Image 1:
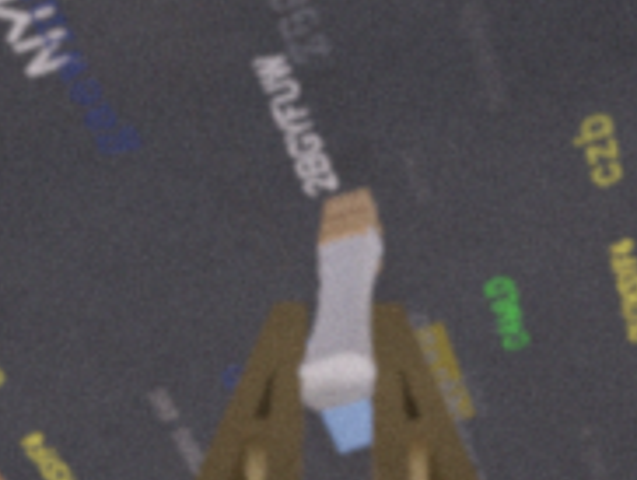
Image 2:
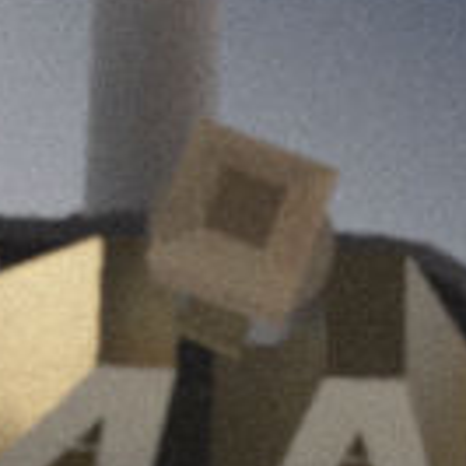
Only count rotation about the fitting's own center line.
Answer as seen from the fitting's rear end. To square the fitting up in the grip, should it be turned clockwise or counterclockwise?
clockwise
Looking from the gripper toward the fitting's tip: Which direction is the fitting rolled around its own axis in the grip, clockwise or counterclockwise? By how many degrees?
counterclockwise, 19 deg
